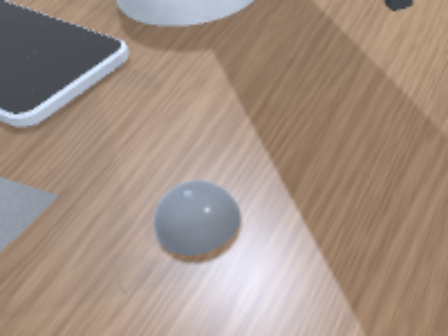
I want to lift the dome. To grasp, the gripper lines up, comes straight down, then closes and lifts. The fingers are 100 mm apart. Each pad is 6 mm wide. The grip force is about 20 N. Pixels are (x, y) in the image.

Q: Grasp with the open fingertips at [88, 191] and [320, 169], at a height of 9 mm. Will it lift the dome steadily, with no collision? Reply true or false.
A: false
